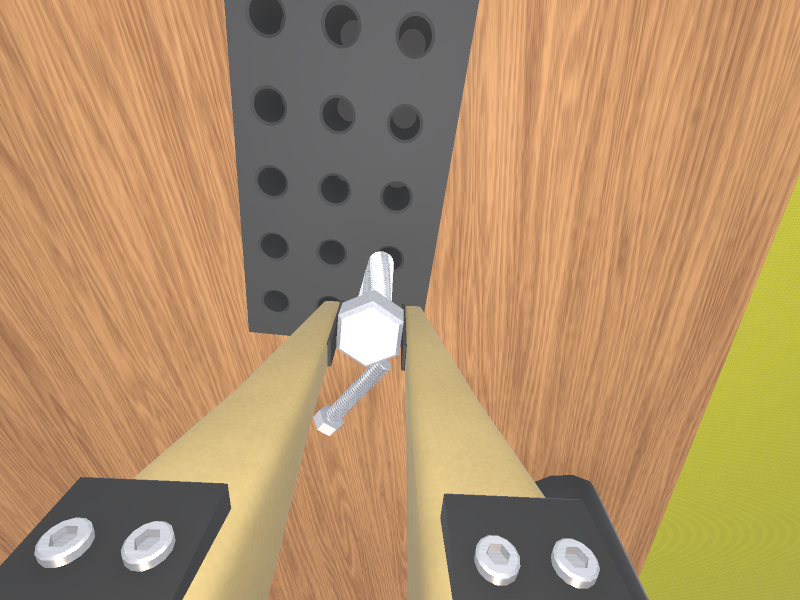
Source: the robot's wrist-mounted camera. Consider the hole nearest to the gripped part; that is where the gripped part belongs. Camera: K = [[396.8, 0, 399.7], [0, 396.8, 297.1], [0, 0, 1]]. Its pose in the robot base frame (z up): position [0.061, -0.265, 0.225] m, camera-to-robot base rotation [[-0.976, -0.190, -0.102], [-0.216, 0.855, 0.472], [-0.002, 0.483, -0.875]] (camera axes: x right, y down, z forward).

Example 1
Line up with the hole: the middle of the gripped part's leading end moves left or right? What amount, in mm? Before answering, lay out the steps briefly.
Leading end at [380, 263], hole at [389, 260]
Gap along the axis ≈ 10.4 mm
Pushed straight in, it lands at [381, 254]
Its miss has a component of 7.7 px left
Scale that way ≈ 2.06 px/mm
Offset = 7.7 / 2.06 = 3.7 mm
=> Right, 3.7 mm
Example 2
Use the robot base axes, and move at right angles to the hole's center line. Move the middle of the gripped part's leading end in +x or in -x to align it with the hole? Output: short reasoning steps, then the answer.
Move right ≈ 3.7 mm, along [-0.99, -0.12, 0.00]
Move away from the camera ≈ 2.7 mm, along [-0.12, 0.99, 0.00]
x: 3.7 × -0.99 + 2.7 × -0.12 = -4.0 mm
=> -x
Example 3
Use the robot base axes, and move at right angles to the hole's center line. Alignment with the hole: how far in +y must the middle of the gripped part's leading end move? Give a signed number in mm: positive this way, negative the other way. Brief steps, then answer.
Move right ≈ 3.7 mm, along [-0.99, -0.12, 0.00]
Move away from the camera ≈ 2.7 mm, along [-0.12, 0.99, 0.00]
y: 3.7 × -0.12 + 2.7 × 0.99 = 2.2 mm
=> 2.2
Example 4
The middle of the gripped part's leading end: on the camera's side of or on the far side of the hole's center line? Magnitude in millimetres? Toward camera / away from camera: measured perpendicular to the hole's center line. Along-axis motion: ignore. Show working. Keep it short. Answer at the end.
Leading end at [380, 263], hole at [389, 260]
Gap along the axis ≈ 10.4 mm
Pushed straight in, it lands at [381, 254]
Its miss has a component of 5.1 px towards the camera
Scale that way ≈ 1.9 px/mm
Offset = 5.1 / 1.9 = 2.7 mm
=> Camera's side, 2.7 mm
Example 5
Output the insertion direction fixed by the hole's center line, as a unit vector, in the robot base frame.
[0.00, 0.00, -1.00]
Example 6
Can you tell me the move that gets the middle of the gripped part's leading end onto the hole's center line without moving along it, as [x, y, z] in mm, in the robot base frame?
[-4.0, 2.2, 0.0]
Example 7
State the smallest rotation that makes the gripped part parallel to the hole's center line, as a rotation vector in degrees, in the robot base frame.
[-7, -2, 0]
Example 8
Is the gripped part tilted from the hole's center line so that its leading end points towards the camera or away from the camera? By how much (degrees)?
Away, 8 degrees
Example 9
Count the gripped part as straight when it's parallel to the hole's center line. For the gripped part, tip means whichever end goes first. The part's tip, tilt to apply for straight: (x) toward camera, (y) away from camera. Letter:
x
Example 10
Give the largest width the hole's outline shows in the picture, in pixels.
26 px
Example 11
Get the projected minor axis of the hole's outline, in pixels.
24 px
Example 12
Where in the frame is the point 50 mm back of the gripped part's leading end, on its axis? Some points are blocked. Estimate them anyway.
[374, 304]
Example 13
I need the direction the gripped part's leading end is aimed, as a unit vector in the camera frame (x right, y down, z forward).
[0.00, -0.36, 0.93]
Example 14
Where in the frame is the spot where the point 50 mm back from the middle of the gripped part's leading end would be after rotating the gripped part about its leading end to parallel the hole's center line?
[374, 321]
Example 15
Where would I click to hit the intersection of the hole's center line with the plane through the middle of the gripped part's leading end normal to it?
[388, 269]
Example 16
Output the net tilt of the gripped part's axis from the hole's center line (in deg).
8 degrees
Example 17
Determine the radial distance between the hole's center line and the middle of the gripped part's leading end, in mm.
4.6 mm
